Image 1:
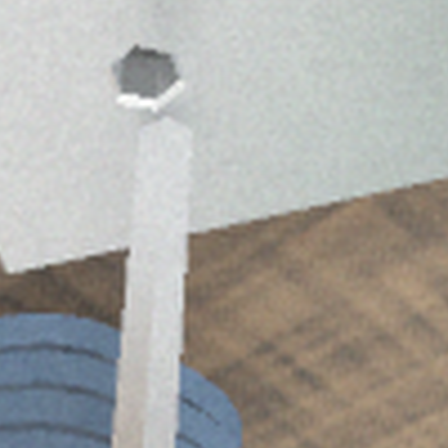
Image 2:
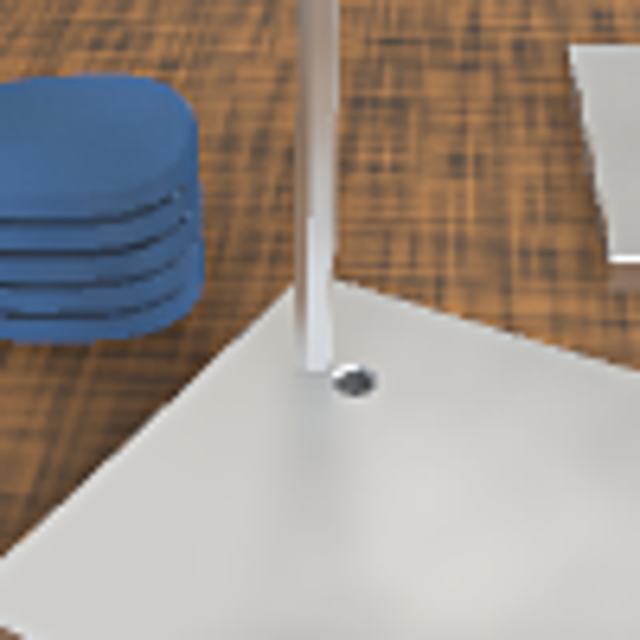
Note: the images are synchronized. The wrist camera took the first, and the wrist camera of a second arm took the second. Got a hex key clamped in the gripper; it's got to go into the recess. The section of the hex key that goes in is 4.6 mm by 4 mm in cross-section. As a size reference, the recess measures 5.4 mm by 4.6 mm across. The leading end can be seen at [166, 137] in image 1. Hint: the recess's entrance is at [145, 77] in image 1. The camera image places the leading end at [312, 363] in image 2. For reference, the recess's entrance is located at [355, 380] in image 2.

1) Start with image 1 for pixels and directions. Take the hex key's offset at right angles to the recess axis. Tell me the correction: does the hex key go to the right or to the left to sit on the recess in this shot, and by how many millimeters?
To the left, 1.6 millimeters

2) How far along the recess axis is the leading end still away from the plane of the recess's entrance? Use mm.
0.3 mm

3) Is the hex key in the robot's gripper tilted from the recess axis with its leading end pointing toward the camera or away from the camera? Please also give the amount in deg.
toward, 1°

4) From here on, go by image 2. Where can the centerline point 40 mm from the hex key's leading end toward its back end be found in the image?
[317, 53]

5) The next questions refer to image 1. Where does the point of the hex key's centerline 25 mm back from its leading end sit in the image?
[148, 385]

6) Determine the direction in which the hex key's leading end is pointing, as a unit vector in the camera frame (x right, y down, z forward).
[0.08, -0.72, 0.69]

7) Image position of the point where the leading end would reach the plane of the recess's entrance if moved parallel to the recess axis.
[166, 135]

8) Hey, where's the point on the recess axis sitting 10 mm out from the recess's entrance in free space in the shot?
[144, 166]

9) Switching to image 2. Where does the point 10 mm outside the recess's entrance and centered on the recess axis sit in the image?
[355, 311]

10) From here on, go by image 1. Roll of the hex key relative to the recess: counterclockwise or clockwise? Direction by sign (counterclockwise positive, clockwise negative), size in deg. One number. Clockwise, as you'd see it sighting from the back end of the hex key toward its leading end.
-18

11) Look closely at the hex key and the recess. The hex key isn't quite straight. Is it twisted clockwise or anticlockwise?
clockwise

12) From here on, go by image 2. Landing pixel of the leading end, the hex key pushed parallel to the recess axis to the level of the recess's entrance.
[312, 364]

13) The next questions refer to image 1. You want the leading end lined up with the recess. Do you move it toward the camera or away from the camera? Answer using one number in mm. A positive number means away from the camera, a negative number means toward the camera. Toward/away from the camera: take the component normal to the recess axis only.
-5.7

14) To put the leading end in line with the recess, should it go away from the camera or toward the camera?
toward

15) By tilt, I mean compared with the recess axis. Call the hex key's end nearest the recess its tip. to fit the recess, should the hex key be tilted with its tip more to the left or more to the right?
left

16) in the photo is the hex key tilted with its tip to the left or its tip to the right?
right

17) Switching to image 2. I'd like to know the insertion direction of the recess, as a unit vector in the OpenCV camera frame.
[0.05, 0.89, 0.45]

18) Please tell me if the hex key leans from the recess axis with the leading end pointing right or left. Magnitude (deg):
left, 1°
